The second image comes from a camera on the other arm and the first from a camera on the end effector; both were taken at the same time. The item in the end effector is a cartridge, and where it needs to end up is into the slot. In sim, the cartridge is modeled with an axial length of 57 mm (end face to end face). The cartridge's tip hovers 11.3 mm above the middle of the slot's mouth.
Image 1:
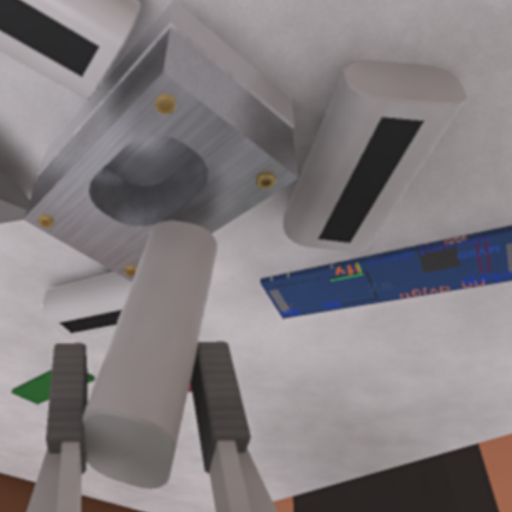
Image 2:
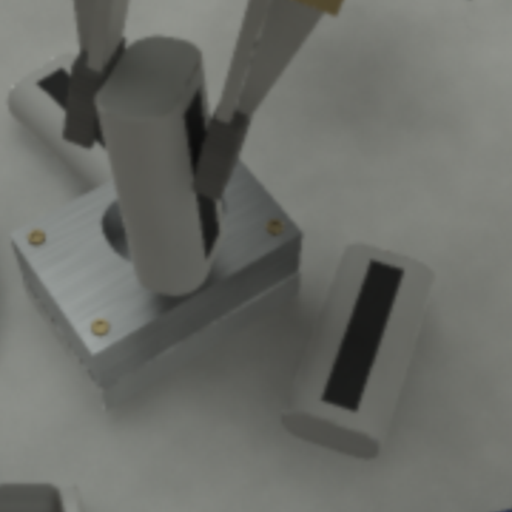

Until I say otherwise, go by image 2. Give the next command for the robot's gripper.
Tilt the cartridge's rear end 4° to the right and 10° toward the viewer, pivoting on its tip. Twist it 37° clockwise, as seen from its rear end. Move the cartridge 4 mm to the left and 20 mm away from the viewer. Then guide it straight in.
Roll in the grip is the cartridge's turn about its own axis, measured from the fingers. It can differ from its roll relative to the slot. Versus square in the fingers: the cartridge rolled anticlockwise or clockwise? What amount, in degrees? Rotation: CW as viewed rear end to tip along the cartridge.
1° clockwise
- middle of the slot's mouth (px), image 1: (145,185)
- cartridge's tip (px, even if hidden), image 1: (180,260)
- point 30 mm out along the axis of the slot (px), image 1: (131,273)
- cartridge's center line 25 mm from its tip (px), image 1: (161,329)
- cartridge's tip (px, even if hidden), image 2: (181,253)
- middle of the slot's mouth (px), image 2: (164,215)
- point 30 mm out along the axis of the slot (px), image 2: (157,148)
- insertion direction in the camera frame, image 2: [-0.05, 0.51, 0.86]
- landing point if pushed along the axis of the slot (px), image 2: (183,276)
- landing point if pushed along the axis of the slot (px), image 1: (182,230)
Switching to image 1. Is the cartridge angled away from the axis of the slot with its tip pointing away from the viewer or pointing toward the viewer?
away
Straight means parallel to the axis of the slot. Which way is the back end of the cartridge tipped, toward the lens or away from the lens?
Toward the lens
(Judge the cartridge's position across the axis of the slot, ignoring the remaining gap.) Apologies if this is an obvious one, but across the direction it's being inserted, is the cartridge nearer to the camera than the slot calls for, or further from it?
further
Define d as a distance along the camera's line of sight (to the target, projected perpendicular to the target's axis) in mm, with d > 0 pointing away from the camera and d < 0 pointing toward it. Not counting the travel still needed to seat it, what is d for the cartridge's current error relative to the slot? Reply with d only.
16
